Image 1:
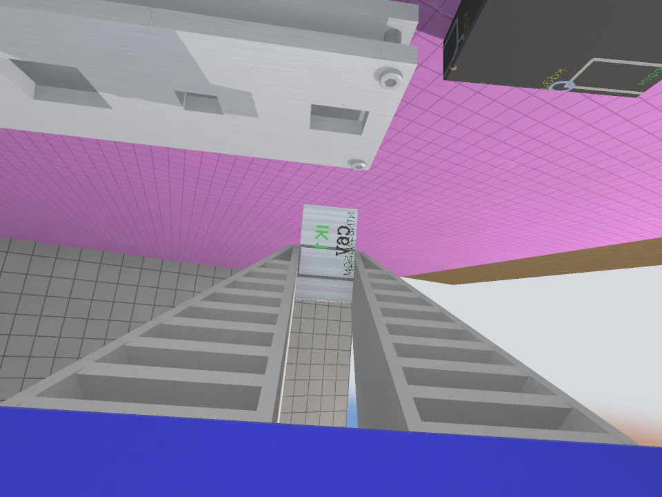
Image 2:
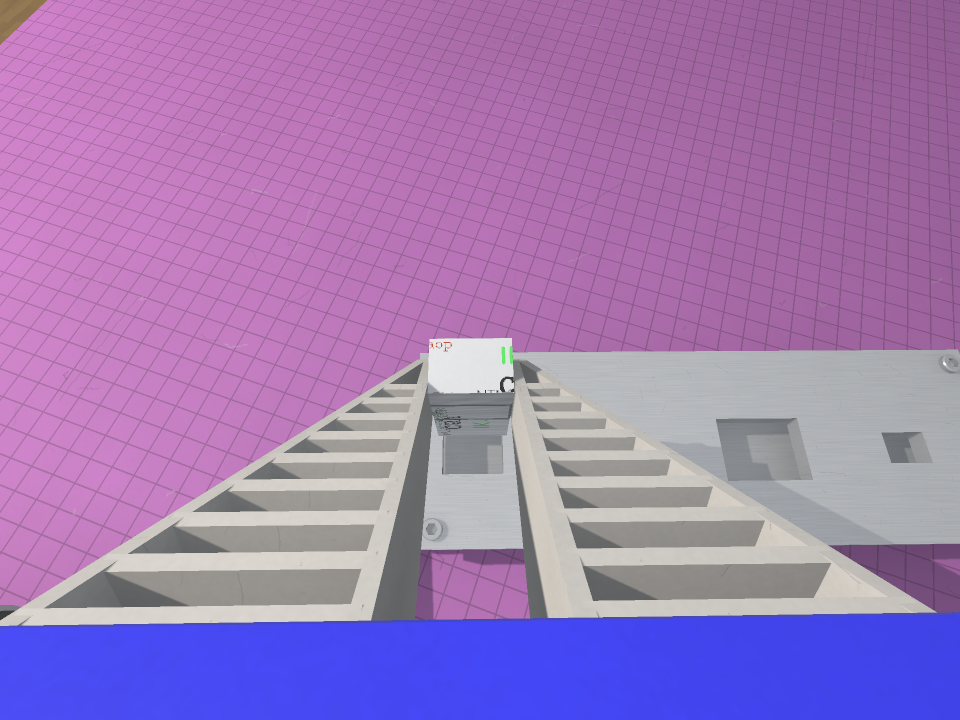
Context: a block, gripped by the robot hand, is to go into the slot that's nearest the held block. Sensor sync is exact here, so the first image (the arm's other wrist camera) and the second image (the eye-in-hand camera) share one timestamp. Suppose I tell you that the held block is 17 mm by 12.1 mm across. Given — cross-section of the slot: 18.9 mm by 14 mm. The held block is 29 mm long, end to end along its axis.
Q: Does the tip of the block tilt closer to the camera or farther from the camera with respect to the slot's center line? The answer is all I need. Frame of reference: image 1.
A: closer
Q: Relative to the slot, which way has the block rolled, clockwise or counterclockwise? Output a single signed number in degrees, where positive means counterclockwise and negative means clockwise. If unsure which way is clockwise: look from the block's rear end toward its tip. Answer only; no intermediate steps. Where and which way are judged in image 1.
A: 0
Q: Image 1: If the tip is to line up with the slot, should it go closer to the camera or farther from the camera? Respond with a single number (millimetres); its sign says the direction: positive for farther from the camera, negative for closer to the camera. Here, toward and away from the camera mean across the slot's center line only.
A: -3.7
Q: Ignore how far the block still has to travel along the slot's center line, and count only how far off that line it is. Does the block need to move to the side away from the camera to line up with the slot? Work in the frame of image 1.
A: No
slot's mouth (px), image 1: (337, 120)
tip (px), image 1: (329, 211)
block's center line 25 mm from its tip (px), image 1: (323, 288)
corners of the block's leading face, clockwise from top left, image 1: (303, 204), (357, 209), (352, 218), (303, 214)
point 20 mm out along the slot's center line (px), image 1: (333, 175)
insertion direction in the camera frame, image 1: [0.08, -0.97, 0.22]
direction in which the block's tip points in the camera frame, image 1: [0.08, -0.98, 0.16]
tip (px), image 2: (472, 412)
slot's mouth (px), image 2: (472, 451)
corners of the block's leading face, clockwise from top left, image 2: (439, 390), (505, 390), (506, 435), (438, 436)
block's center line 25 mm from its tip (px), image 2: (471, 372)
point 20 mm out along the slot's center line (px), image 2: (472, 436)
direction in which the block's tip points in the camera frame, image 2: [0.00, 0.43, 0.90]
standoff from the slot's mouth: 31.4 mm
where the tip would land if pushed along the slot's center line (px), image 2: (472, 439)
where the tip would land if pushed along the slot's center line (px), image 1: (336, 126)
